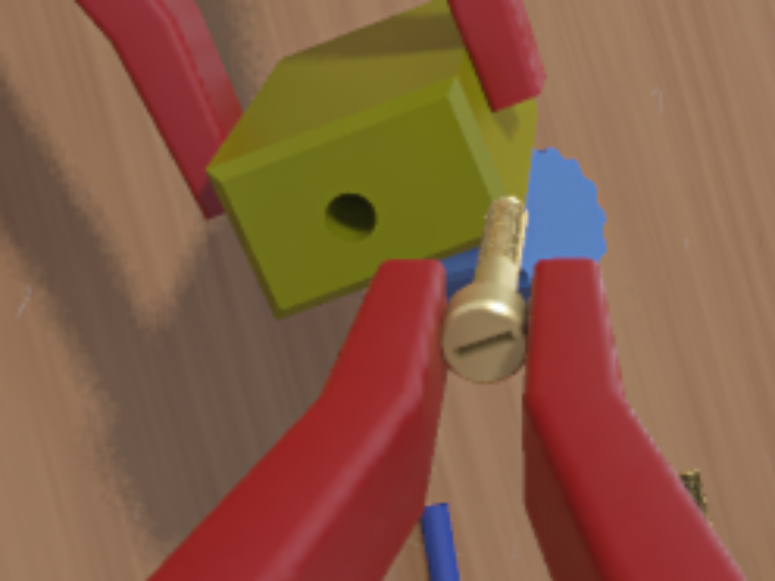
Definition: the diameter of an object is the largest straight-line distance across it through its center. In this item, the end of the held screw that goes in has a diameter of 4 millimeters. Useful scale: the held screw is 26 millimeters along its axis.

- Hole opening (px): [350, 217]
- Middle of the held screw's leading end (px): [507, 215]
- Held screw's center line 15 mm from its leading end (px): [494, 286]
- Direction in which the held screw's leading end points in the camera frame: [0.03, -0.30, 0.95]
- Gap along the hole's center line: 1.3 cm
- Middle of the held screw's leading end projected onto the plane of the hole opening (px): [514, 172]

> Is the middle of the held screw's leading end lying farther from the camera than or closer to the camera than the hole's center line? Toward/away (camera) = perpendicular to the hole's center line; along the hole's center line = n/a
Closer

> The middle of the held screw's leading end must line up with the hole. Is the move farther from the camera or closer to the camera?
Farther

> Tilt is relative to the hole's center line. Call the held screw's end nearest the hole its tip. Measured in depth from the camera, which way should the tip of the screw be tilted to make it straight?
Away from the camera

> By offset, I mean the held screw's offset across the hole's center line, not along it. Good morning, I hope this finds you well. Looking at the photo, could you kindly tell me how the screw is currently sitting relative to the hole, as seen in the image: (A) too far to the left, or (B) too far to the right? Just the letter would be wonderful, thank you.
B

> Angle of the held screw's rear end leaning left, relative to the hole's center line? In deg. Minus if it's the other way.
0
